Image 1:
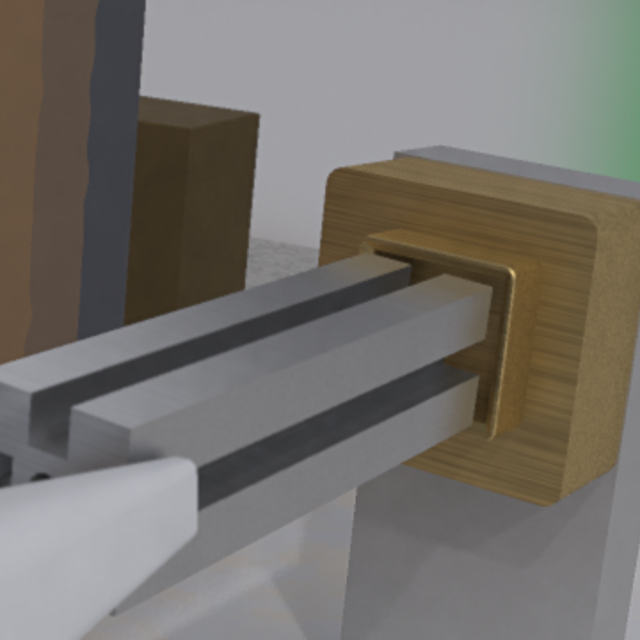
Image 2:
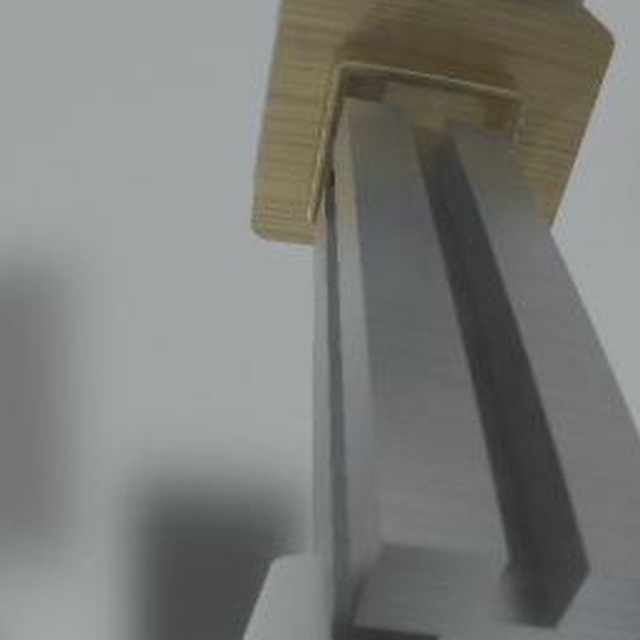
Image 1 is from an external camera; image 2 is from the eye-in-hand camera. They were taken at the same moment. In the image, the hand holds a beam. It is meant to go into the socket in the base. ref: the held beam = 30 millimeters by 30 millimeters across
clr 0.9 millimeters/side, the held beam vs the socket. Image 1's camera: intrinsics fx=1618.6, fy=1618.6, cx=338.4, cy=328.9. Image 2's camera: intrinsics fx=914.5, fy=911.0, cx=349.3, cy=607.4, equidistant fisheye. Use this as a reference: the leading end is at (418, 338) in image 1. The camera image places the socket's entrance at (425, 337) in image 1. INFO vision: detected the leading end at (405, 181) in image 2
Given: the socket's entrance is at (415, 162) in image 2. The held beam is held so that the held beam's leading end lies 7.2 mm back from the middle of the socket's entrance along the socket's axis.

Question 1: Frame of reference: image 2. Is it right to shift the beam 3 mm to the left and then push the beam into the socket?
Not yet. That move goes the wrong way. Roll the beam 2.3 degrees anticlockwise, as seen from its rear end. Move the beam 3 mm to the right. Then slide it straight in.
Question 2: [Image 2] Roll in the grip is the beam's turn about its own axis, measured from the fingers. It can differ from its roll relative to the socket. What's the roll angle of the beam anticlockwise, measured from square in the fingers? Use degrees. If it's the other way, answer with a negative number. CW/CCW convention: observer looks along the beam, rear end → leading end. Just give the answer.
-9.3
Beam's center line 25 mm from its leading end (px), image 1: (356, 363)
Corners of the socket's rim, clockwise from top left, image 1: (369, 250), (500, 280), (481, 426), (354, 390)
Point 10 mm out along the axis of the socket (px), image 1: (401, 345)
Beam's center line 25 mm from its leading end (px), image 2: (416, 237)
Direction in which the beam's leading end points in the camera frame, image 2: [-0.03, -0.76, 0.64]
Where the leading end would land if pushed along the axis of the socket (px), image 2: (402, 167)
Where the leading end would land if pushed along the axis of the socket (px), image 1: (435, 332)
